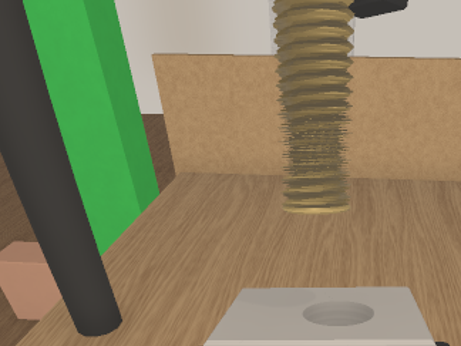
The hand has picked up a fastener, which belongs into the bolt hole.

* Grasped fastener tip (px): (316, 210)
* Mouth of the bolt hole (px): (338, 312)
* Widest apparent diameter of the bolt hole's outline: 72 px
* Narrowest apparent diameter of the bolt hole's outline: 25 px
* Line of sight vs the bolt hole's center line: 70°
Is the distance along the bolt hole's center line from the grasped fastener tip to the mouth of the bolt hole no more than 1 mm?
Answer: No
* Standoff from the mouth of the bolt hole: 22 mm
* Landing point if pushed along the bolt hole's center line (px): (318, 302)
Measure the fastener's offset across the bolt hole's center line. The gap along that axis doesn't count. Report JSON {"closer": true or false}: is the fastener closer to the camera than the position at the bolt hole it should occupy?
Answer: {"closer": false}
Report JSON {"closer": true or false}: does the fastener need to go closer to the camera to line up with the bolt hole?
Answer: {"closer": true}
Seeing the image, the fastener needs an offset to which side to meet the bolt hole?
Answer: The right
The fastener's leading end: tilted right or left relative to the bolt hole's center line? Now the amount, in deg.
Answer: 0°
